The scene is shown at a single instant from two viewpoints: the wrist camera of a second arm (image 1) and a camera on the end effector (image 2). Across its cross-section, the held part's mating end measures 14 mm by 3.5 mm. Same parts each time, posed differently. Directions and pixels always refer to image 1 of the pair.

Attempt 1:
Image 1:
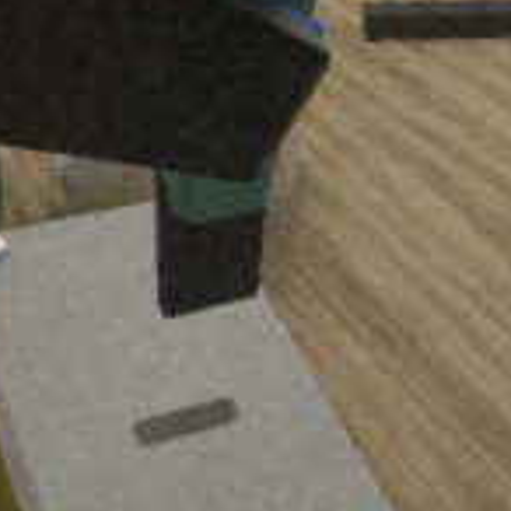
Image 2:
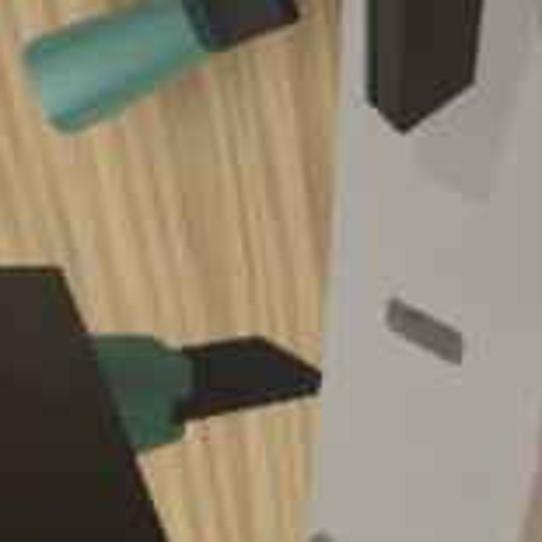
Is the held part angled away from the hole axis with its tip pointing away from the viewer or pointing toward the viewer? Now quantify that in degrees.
Away, 9°
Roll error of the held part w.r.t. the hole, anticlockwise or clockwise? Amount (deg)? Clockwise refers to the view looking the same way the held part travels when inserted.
0°
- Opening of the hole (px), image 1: (186, 421)

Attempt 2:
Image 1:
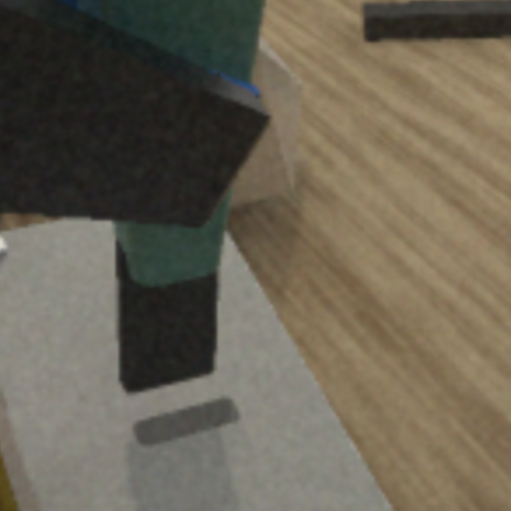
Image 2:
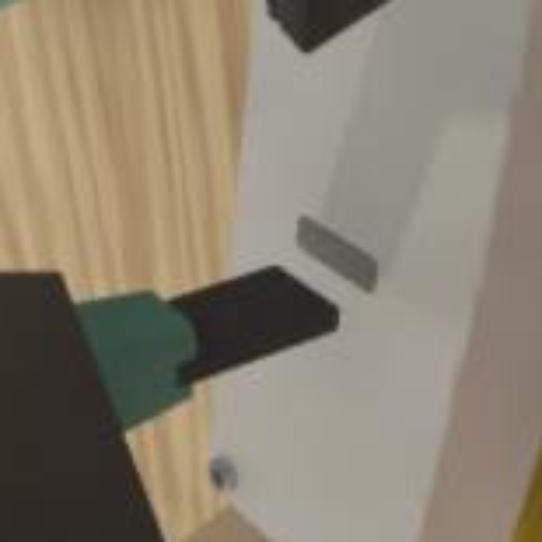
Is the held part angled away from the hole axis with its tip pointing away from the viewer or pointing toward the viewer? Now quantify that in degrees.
Toward, 2°
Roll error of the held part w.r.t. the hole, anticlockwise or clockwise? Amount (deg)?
Anticlockwise, 1°
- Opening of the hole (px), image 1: (186, 421)

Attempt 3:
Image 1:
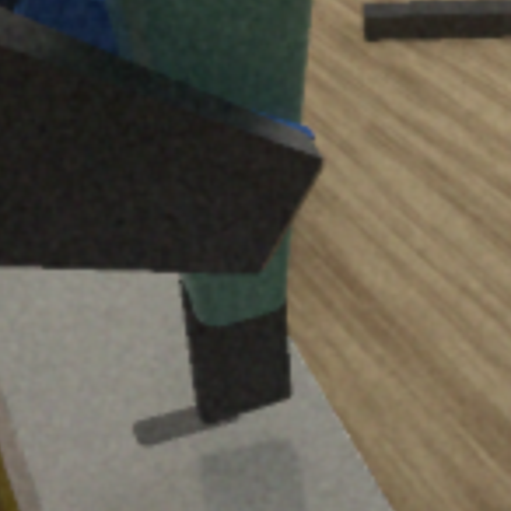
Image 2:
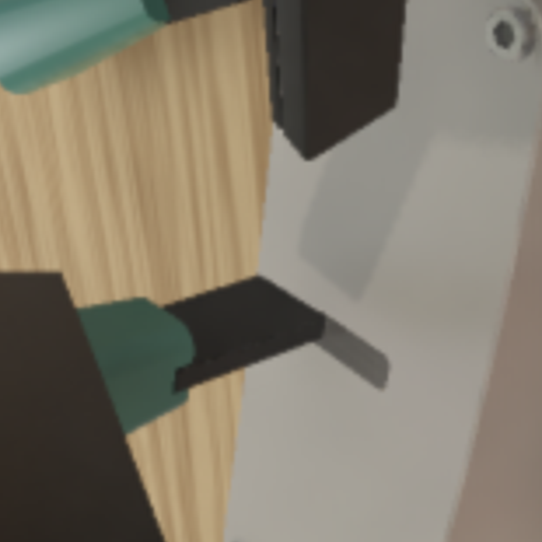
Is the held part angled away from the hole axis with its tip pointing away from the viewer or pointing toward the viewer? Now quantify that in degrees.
Away, 1°
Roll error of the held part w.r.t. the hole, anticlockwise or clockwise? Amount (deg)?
Clockwise, 1°
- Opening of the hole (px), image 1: (186, 421)

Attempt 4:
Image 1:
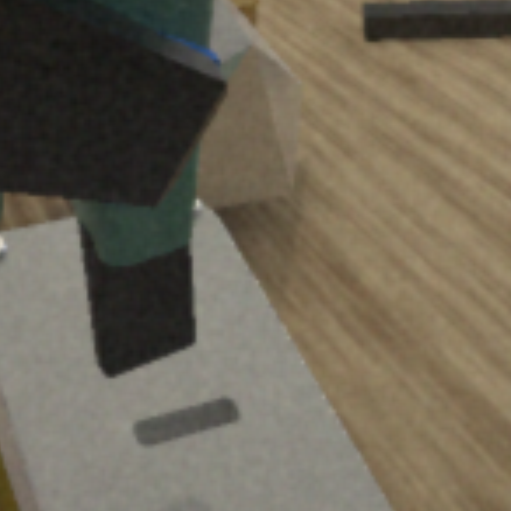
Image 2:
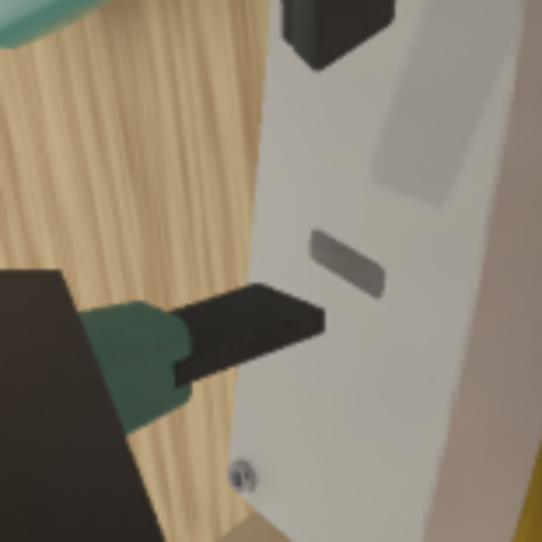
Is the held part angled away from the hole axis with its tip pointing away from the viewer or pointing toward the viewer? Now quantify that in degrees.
Away, 1°
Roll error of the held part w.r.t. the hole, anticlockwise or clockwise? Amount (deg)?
Anticlockwise, 8°
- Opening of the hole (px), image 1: (186, 421)

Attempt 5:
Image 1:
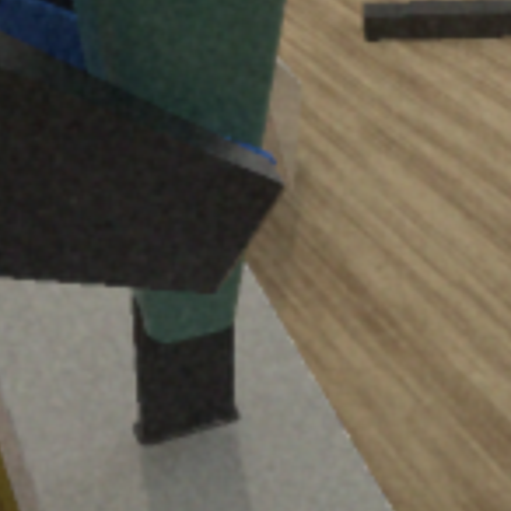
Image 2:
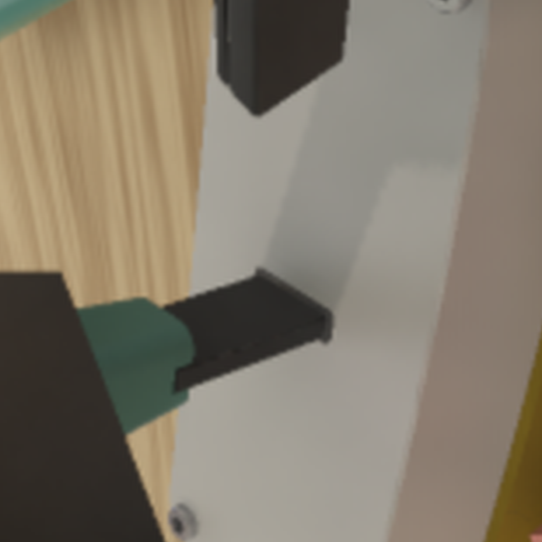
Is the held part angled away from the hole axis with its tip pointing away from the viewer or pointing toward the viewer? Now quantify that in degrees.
0°
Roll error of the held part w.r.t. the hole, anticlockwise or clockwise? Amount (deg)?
0°
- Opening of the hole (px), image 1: (186, 421)

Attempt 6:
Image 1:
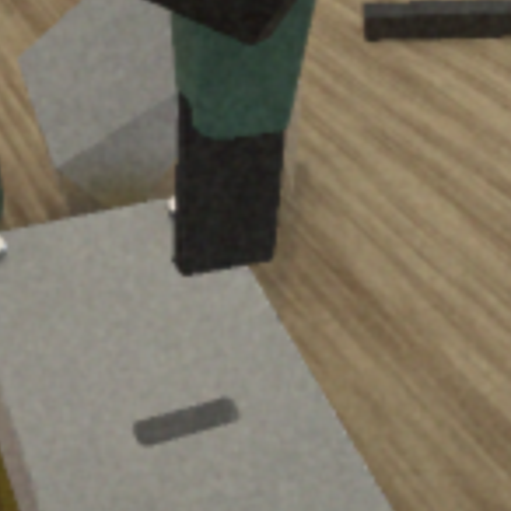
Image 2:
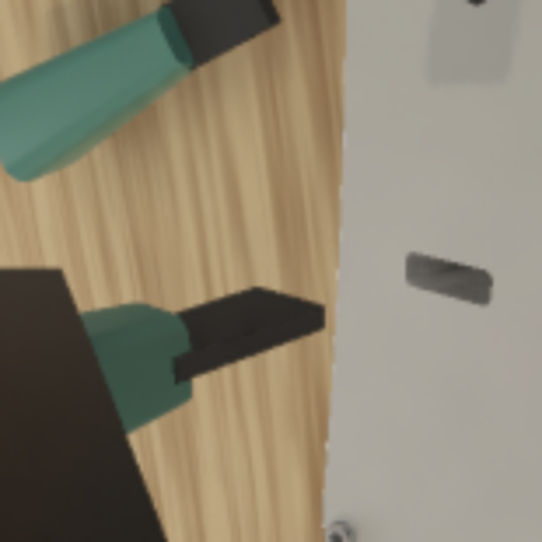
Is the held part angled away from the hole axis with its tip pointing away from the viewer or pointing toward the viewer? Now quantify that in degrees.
Toward, 7°
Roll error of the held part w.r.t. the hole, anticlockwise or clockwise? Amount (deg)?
Anticlockwise, 2°
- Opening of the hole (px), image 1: (186, 421)
